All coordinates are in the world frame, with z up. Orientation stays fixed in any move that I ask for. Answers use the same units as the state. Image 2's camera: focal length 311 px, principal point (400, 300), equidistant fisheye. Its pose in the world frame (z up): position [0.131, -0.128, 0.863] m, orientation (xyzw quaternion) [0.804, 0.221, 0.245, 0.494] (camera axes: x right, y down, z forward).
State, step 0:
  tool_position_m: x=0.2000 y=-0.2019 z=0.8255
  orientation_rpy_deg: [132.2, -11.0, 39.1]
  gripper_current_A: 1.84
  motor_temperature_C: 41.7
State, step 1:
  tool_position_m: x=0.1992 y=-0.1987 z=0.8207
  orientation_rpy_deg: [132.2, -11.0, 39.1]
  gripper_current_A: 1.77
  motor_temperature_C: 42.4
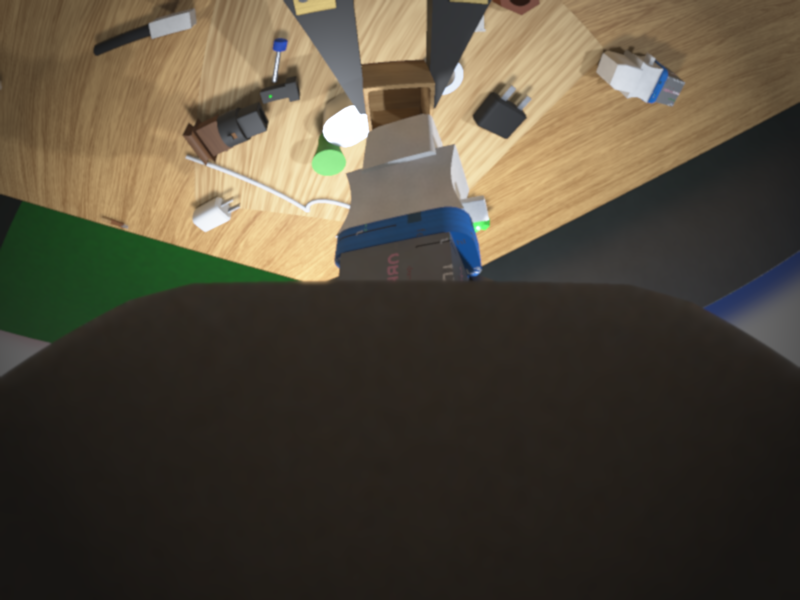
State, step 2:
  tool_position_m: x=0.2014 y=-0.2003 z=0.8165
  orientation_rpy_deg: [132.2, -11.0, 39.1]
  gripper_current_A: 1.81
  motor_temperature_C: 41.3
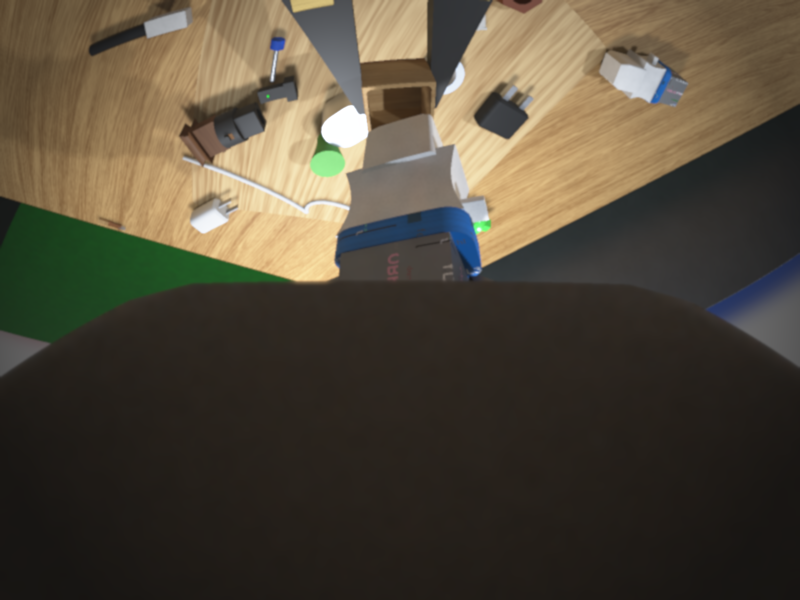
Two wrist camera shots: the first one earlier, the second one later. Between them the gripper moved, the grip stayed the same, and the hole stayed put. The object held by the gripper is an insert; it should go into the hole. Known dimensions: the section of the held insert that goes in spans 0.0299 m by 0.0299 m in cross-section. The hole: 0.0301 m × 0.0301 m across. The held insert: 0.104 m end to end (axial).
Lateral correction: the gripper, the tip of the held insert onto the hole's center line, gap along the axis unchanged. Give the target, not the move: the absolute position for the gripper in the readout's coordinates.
x=0.1954 y=-0.1969 z=0.8164
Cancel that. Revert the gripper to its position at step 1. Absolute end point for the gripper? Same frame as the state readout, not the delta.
x=0.1992 y=-0.1987 z=0.8207
